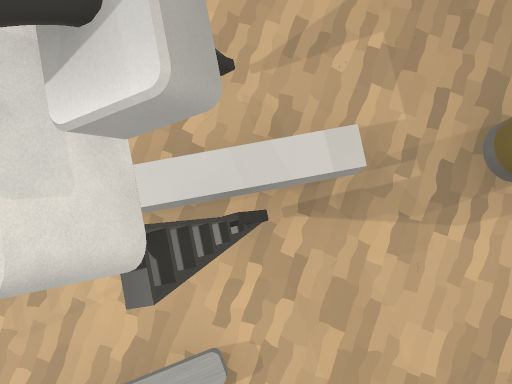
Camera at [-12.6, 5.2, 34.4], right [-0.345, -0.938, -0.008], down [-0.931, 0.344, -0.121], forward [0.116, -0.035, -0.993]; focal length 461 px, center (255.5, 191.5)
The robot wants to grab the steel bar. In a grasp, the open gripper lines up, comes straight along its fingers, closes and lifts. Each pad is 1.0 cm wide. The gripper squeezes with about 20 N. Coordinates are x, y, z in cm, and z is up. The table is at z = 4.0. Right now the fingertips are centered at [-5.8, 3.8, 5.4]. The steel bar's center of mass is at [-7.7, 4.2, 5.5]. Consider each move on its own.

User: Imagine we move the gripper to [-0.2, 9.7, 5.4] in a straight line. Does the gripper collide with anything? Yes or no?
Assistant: Yes

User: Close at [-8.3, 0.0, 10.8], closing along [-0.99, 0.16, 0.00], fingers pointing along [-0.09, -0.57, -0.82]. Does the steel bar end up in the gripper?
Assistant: No.

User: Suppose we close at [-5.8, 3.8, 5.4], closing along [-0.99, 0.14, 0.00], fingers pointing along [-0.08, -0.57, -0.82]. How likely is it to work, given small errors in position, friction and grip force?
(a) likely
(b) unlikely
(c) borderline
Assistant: a

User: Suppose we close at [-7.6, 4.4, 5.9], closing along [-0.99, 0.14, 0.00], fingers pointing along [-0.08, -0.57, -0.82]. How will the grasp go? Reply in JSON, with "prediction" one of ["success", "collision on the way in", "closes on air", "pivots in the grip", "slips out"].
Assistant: {"prediction": "success"}
